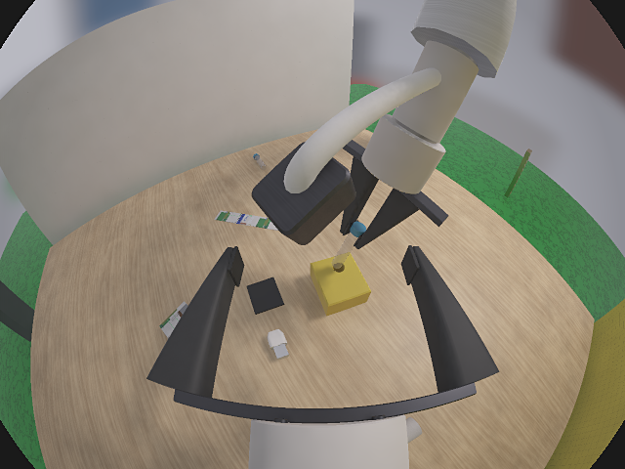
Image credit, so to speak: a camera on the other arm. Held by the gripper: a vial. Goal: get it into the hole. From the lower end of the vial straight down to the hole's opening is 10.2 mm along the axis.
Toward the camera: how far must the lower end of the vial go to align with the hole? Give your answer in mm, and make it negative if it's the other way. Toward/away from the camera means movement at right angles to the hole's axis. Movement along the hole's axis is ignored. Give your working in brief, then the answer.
Lower end at x=336, y=264, hole at x=338, y=267
Gap along the axis ≈ 10.2 mm
Pushed straight in, it lands at x=335, y=269
Its miss has a component of 2.4 px toward the camera
Scale that way ≈ 0.63 px/mm
Offset = 2.4 / 0.63 = 3.8 mm
Answer: -3.8
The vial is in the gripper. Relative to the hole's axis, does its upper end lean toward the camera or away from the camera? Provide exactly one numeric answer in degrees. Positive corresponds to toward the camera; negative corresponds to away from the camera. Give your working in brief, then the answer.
Lower end at x=336, y=264
50 mm back along its center line: x=352, y=238
If it were straight, that would be at x=339, y=238
The difference has a component of 3.0 px away from the camera
At about 0.68 px/mm, that's 3.0 / 0.68 = 4.4 mm
Its upper end leans asin(4.4 / 50) = 5° that way, so its lower end points toward the camera
Answer: -5
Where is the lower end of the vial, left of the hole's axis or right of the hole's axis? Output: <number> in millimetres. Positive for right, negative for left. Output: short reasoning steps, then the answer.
Lower end at x=336, y=264, hole at x=338, y=267
Gap along the axis ≈ 10.2 mm
Pushed straight in, it lands at x=335, y=269
Its miss has a component of 2.8 px left
Scale that way ≈ 0.77 px/mm
Offset = 2.8 / 0.77 = 3.6 mm
Answer: -3.6
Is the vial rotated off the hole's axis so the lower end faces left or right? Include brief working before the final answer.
Lower end at x=336, y=264
50 mm back along its center line: x=352, y=238
If it were straight, that would be at x=339, y=238
The difference has a component of 12.8 px right
At about 0.91 px/mm, that's 12.8 / 0.91 = 14.1 mm
Its upper end leans asin(14.1 / 50) = 16° that way, so its lower end points left
Answer: left
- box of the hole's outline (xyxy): [332, 262, 344, 272]
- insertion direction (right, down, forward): [0.00, 0.67, 0.74]
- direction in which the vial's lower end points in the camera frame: [-0.29, 0.67, 0.69]
